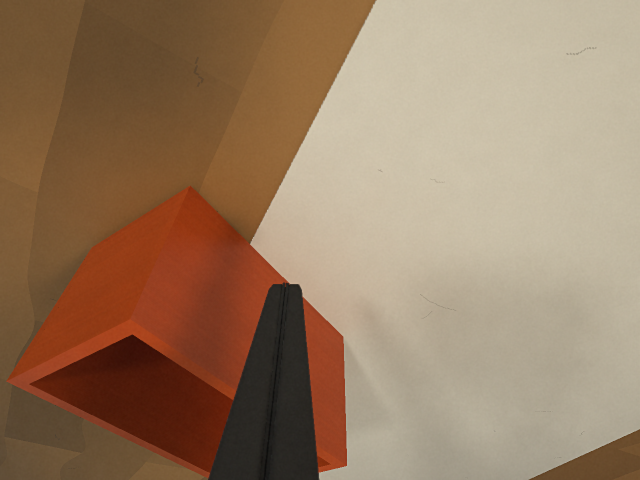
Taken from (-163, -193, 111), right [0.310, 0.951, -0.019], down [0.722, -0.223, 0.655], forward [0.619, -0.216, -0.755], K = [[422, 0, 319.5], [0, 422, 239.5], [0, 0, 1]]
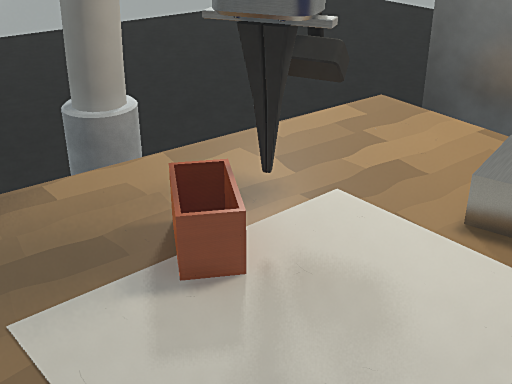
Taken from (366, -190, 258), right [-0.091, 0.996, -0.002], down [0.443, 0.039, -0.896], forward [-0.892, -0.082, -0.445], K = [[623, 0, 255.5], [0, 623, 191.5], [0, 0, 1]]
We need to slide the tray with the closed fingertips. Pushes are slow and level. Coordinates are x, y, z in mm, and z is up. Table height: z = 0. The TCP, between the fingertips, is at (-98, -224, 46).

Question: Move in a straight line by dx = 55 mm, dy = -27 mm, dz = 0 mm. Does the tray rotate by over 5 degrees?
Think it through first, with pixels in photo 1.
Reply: The push goes from (286, 289) to (268, 416).
In photo 1, it goes mostly down.
The center of mass is at (218, 344). Projected to the push's height, it's at (203, 406).
The push's line passes right of the center of mass.
Pushing down, right of the center of mass, turns it clockwise.
Answer: Yes

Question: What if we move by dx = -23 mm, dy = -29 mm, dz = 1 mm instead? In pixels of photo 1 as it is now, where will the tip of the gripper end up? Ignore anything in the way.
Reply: (119, 247)
